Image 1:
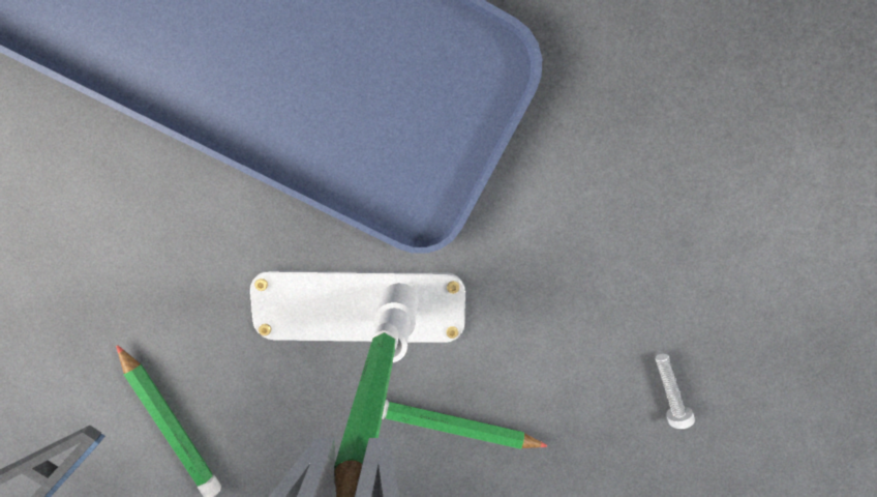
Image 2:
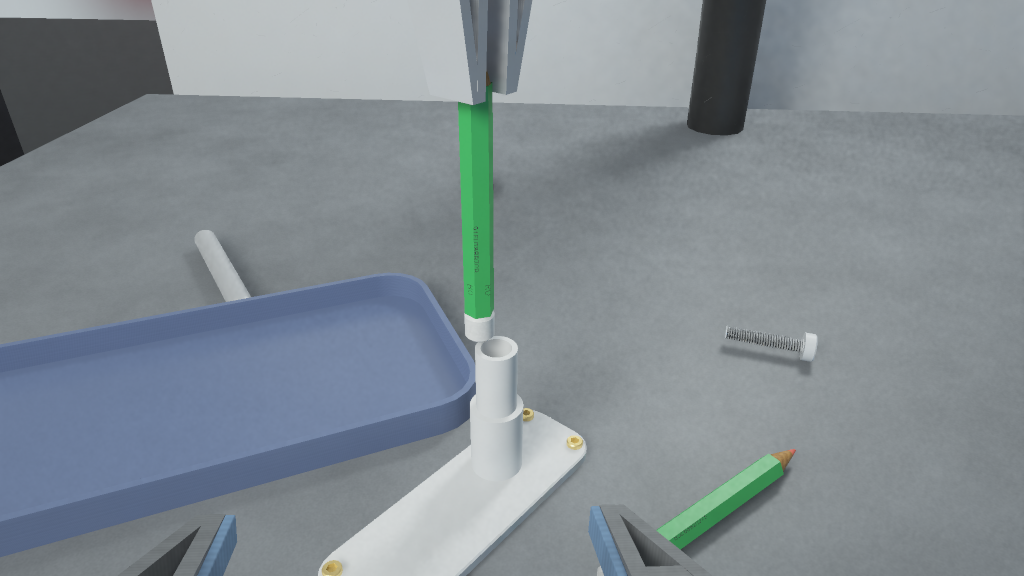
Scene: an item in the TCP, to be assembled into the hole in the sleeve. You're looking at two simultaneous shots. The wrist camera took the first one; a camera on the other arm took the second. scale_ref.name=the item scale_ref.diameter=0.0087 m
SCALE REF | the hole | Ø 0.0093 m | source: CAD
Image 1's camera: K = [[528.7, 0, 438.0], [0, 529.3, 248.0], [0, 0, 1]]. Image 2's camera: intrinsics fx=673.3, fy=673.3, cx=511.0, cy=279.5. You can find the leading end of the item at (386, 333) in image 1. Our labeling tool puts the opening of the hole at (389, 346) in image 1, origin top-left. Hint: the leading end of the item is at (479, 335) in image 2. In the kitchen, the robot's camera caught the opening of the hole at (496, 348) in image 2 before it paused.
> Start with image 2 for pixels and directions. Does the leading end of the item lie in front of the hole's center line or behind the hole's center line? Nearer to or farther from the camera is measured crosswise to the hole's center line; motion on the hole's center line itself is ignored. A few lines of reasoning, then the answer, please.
Image 2: leading end at (479, 335), hole at (496, 348)
Image 1: leading end at (386, 333), hole at (389, 346)
Let g be the gap along the axis, d the offset away from image 2's camera, and s the offset to the right in image 2
s ≈ -4.8 mm
In image 2 it looks 3.7 mm out along the axis: 0.81 g + 0.59 d + 0.01 s = 3.7
In image 1 it looks -4.1 mm out along the axis: 0.44 g - 0.73 d + 0.52 s = -4.1
Solving: g = 2.1 mm, d = 3.5 mm
Answer: behind
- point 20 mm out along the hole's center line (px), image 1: (383, 374)
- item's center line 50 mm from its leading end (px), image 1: (366, 413)
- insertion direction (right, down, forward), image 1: [0.01, -0.26, 0.97]
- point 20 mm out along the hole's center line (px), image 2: (496, 289)
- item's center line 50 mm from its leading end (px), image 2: (476, 175)
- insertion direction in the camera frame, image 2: [-0.01, 0.87, 0.50]
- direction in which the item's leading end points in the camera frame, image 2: [-0.01, 0.87, 0.50]
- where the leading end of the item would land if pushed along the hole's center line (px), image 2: (480, 341)
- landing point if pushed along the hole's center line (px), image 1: (387, 331)
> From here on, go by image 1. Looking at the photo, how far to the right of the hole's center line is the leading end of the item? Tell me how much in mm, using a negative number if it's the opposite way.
-2.0
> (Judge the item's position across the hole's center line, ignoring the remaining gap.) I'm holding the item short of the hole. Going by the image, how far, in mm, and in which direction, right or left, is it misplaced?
2.0 mm, left
